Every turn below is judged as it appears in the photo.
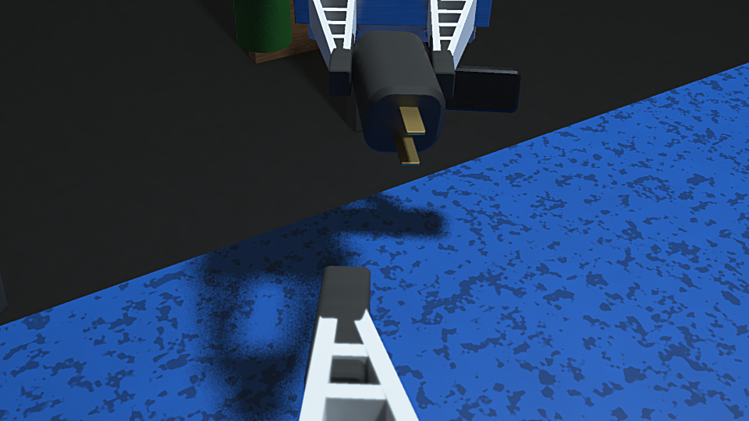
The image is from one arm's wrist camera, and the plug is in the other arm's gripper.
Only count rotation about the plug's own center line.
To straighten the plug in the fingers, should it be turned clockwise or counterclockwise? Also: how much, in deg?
6° counterclockwise
